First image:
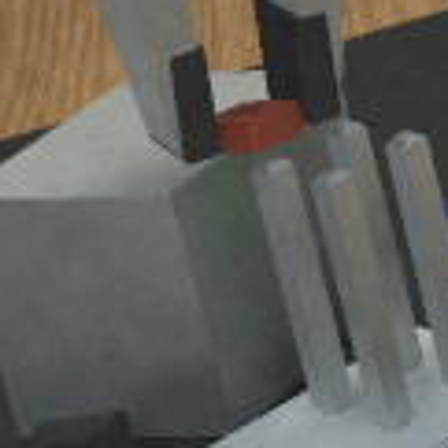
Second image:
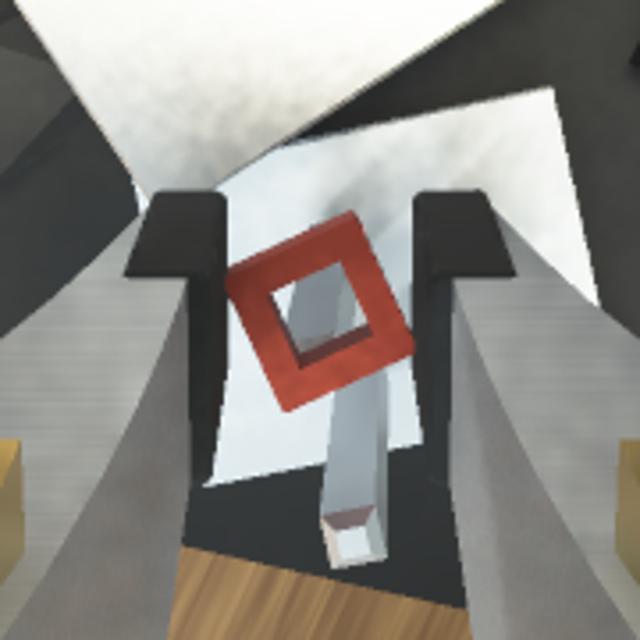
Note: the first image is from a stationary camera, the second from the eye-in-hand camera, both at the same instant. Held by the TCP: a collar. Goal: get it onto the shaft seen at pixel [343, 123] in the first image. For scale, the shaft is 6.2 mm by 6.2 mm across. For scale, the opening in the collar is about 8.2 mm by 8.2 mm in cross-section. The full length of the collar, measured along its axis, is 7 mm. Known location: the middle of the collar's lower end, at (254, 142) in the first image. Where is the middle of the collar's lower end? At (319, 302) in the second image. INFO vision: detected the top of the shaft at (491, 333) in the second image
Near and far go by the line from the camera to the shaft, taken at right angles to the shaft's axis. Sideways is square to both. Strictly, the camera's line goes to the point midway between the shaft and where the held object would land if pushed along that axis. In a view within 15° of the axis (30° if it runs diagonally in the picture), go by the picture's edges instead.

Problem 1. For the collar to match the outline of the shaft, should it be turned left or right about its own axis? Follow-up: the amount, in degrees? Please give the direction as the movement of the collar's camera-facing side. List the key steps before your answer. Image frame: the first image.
Across its leading end, its midline runs from (227, 143) to (282, 142)
Matched to the shaft, that would run from (233, 140) to (276, 144)
So it's rolled about 12° right
Answer: 12° left
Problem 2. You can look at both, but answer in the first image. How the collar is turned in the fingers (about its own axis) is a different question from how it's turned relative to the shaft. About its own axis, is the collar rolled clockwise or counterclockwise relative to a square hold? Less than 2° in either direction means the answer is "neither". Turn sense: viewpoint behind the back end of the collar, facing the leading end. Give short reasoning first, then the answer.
Across its leading end, its midline runs from (227, 143) to (282, 142)
Square in the fingers, that would run from (239, 138) to (269, 147)
So it's rolled about 25° counterclockwise
Answer: counterclockwise
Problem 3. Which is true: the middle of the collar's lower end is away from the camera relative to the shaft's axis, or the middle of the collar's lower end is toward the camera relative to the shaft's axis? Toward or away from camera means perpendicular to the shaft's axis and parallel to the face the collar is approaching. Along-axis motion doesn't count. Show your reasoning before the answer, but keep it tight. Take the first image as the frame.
The first image: leading end at (254, 142), shaft at (343, 123)
The second image: leading end at (319, 302), shaft at (491, 333)
Let g be the gap along the axis, d the offset away from the first image's camera, and s the offset to the right in the first image
s ≈ -18.3 mm
In the first image it looks 0.6 mm out along the axis: 0.94 g + 0.33 d + 0.01 s = 0.6
In the second image it looks -6.7 mm out along the axis: 0.3 g - 0.79 d + 0.54 s = -6.7
Solving: g = 2.0 mm, d = -3.3 mm
Answer: toward
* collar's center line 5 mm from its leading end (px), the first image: (249, 119)
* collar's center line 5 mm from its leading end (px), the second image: (319, 311)
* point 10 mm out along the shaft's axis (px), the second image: (498, 364)
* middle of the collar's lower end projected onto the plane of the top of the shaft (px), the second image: (320, 297)
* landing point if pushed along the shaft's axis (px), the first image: (256, 150)
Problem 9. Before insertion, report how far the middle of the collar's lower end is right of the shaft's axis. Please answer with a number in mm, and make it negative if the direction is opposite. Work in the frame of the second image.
-18.1
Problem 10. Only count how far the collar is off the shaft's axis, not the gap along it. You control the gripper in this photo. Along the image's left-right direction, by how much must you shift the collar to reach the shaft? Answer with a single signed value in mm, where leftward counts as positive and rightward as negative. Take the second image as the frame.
-18.1 mm
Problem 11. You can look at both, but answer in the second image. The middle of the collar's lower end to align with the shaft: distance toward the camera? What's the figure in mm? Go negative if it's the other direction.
-4.3
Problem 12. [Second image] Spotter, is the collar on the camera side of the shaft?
Yes
